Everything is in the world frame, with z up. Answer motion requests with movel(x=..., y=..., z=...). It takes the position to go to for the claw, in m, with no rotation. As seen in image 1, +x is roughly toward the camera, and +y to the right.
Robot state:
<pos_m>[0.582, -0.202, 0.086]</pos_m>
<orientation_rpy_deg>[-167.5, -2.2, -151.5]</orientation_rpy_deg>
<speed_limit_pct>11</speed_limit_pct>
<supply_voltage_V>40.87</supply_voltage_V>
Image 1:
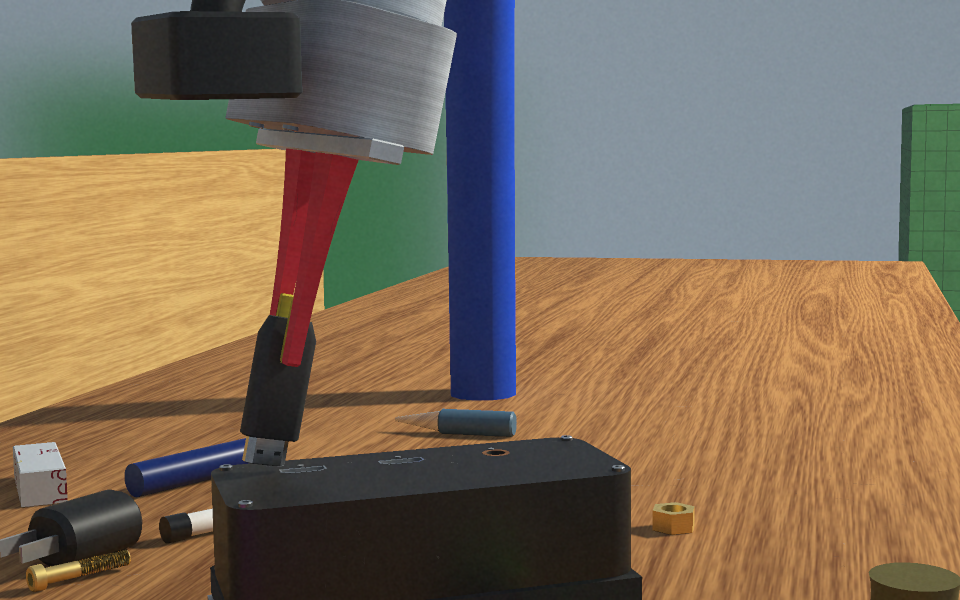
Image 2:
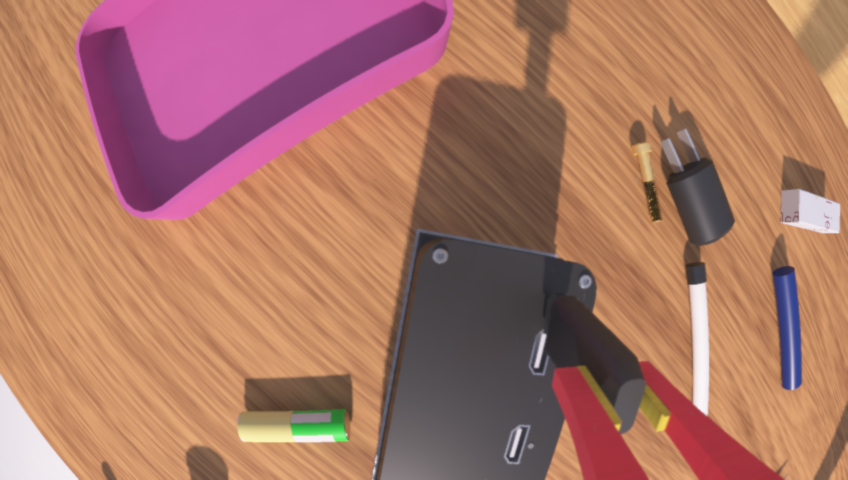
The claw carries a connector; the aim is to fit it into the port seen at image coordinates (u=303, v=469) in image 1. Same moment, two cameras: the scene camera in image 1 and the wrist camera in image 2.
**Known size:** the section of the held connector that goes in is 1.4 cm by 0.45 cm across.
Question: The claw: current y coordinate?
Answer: -0.202 m
